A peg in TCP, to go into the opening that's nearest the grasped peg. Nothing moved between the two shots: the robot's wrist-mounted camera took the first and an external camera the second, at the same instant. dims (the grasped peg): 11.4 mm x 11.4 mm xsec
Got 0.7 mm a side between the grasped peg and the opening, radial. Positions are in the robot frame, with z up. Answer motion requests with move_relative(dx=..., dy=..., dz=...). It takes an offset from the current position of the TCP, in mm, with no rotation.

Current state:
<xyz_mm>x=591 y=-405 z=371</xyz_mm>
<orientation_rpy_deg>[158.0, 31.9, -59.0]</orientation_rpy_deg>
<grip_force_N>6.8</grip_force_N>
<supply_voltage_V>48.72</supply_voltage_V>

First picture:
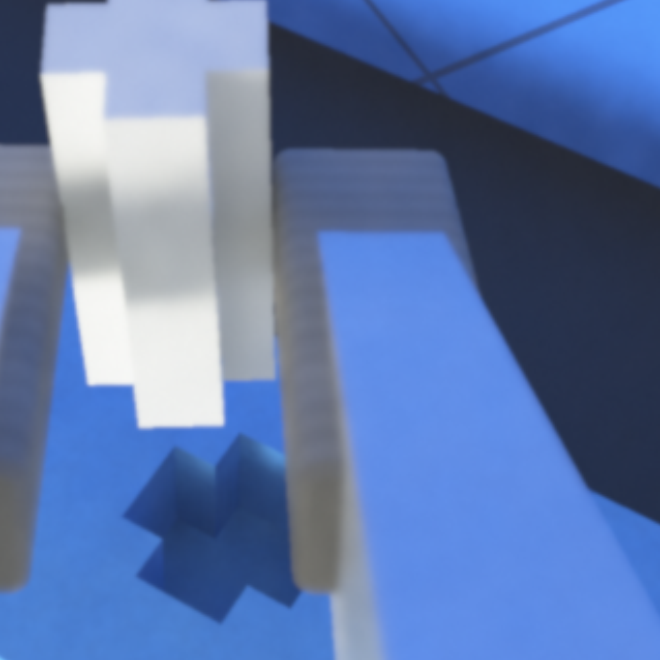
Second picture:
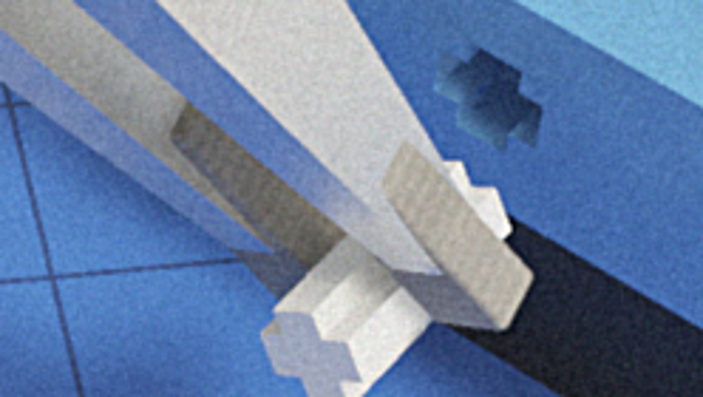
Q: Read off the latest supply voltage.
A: 48.72 V
